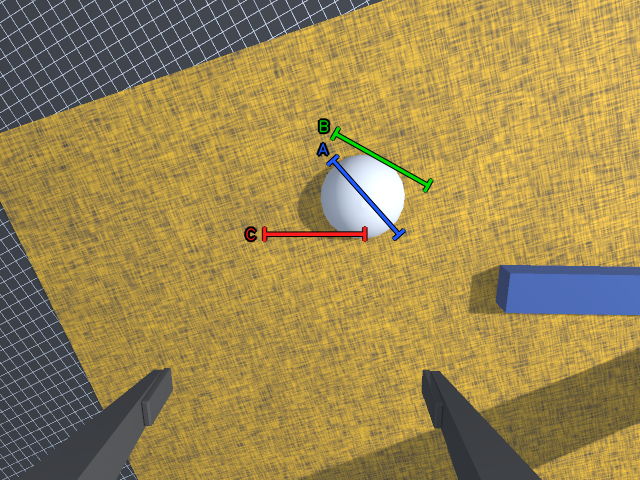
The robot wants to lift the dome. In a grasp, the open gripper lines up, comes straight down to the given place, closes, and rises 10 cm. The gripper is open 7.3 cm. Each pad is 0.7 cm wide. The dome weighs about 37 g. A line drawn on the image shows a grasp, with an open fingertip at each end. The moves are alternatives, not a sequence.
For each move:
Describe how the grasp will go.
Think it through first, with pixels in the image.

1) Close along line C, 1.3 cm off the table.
Open fingertips: [264, 234] and [364, 233]
Way in: a finger hits the dome at [366, 232].
Answer: A finger hits the dome on the way in.

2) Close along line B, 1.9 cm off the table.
Open fingertips: [335, 133] and [428, 185]
Way in: clear.
Between the pads: nothing. They close 0.3 cm to the side of it.
Answer: The fingers miss it, and close on air.
